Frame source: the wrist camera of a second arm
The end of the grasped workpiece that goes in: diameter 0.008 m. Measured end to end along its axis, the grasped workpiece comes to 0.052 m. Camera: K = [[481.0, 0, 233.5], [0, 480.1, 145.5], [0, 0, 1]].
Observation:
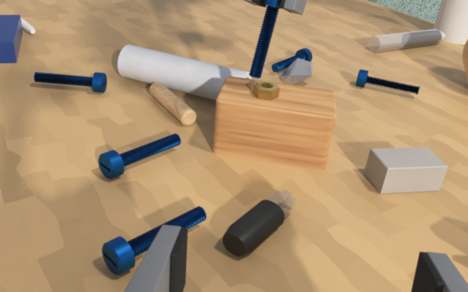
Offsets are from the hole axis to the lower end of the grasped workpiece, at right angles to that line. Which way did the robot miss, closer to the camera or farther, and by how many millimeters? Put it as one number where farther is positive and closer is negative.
+5.2 mm
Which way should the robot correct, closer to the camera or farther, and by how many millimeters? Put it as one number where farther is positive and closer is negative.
-5.2 mm
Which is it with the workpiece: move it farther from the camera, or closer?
Move it closer to the camera, 5.2 mm.
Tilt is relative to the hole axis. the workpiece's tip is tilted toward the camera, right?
yes
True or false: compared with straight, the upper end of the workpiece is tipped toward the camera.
False
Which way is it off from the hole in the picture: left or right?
Left
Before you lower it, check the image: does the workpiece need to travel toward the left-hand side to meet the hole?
No
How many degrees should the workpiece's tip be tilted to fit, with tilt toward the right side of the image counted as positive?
8°
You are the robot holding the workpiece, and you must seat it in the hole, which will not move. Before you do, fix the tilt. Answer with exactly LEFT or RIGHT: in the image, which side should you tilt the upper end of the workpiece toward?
LEFT
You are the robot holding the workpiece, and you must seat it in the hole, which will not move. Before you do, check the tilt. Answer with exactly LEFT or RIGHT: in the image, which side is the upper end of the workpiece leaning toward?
RIGHT
